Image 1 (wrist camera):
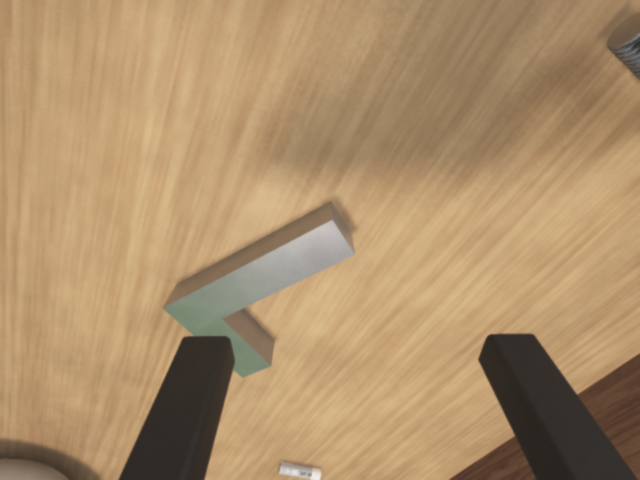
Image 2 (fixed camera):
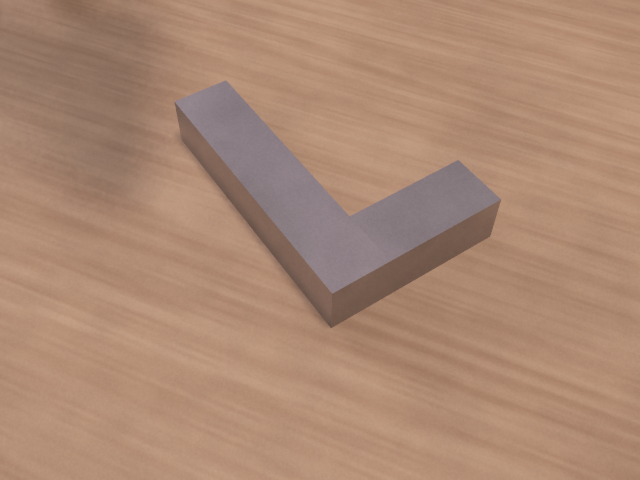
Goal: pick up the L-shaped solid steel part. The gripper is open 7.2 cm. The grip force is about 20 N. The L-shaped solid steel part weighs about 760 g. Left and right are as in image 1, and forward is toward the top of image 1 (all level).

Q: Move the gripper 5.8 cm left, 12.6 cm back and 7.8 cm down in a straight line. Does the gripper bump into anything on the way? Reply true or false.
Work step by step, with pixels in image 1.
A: Path of the gripper's tip: (356, 347) to (251, 380)
Height above the table: 10.5 cm to 2.7 cm
Nothing is in the way.
Answer: false
